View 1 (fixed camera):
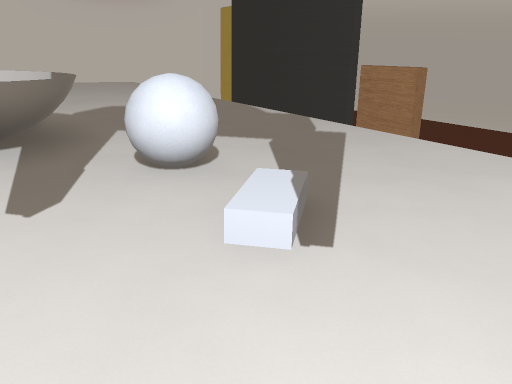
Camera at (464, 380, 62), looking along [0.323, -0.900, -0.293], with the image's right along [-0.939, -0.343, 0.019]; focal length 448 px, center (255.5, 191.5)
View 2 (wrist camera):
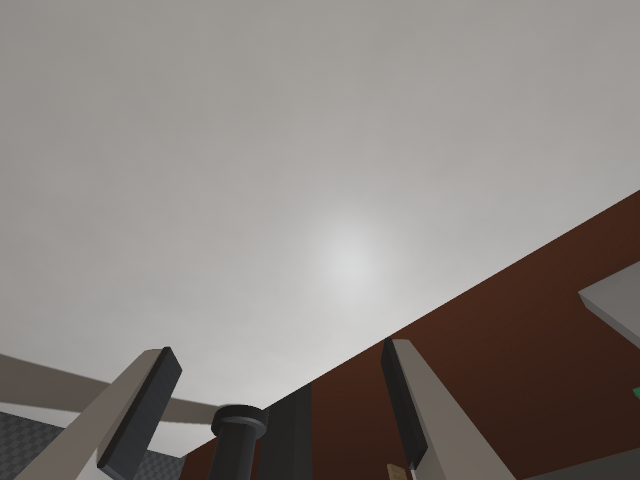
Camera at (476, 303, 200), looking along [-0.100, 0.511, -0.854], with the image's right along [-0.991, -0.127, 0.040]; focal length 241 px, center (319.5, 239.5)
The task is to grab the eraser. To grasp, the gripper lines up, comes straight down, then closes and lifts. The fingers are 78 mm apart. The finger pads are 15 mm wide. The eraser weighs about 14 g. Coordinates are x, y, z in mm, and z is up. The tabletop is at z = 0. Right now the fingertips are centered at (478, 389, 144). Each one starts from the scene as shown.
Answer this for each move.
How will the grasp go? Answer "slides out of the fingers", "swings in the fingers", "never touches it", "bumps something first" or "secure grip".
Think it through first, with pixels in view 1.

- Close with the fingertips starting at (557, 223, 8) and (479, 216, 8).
Open fingertips: (174, 187) and (366, 206)
Their height above the table: 8 mm
Way in: clear.
The fingers overlap it by 4 mm from their tips.
Width at the pads: 23 mm
Once gripped, the pads press on it head-on.
Weight: about 14 g
Center of mass: (271, 202), 1 mm horizontally from the middle of where it's gripped
The pads can hold that.
Answer: secure grip

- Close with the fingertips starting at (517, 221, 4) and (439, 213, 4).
Open fingertips: (266, 208) and (479, 229)
Their height above the table: 4 mm
Way in: a finger hits the eraser at (261, 193).
Answer: bumps something first
